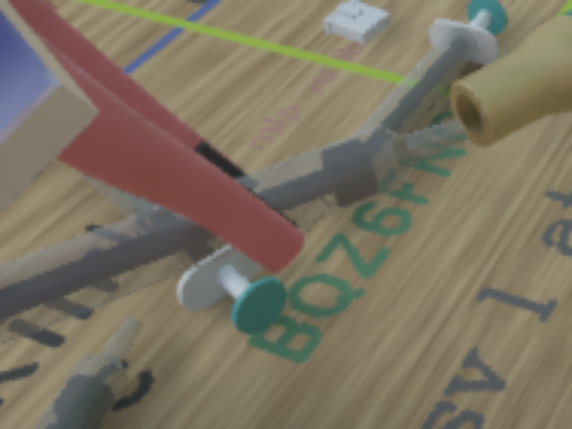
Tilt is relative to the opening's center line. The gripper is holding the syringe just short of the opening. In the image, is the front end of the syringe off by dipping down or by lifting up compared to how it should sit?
down

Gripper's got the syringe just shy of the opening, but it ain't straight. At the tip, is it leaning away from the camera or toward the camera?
Toward

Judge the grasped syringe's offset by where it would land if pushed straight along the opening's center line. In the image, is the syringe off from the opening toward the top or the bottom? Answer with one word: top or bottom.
bottom
